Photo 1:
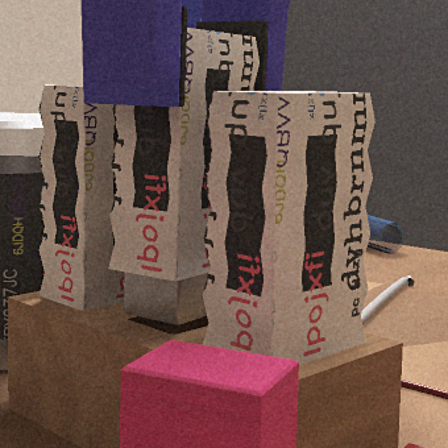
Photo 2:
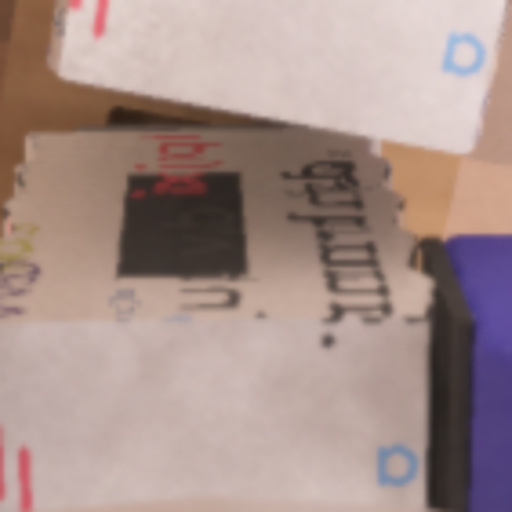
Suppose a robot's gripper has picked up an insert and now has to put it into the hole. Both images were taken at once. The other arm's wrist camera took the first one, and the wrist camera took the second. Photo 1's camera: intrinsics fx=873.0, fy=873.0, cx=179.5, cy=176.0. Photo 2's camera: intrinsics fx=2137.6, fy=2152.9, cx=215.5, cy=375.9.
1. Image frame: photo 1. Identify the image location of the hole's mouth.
x=188, y=317

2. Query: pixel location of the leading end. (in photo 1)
x=180, y=309

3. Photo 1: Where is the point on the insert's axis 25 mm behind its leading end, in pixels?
x=184, y=209

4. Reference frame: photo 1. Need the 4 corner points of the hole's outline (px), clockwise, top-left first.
x=126, y=319, x=202, y=301, x=249, y=315, x=173, y=334

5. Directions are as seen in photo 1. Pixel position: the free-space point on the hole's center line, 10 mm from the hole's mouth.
x=189, y=277

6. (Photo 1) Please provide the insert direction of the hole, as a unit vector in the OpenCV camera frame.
[-0.02, 0.99, 0.12]

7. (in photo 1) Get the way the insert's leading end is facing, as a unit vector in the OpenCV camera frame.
[-0.03, 0.99, 0.10]

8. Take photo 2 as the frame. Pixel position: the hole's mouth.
x=221, y=209

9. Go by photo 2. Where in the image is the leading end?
x=203, y=203

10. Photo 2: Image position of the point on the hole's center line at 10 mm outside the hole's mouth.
x=219, y=235

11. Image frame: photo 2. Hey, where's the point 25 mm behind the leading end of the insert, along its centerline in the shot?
x=205, y=273

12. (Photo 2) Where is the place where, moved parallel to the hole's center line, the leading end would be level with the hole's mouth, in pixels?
x=204, y=198

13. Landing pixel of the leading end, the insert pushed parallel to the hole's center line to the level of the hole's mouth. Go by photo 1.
x=180, y=317

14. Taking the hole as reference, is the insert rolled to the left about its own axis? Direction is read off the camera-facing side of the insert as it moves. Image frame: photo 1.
no

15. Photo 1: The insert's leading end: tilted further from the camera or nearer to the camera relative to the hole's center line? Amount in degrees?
1° nearer

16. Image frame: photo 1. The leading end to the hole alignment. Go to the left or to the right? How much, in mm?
2.0 mm right

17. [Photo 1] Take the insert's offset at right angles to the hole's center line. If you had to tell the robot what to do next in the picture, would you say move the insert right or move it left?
I'd say move it right.

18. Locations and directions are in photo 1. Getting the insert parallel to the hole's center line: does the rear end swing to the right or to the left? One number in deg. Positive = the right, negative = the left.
-1

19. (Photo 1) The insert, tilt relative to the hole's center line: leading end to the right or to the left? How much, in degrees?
1° left
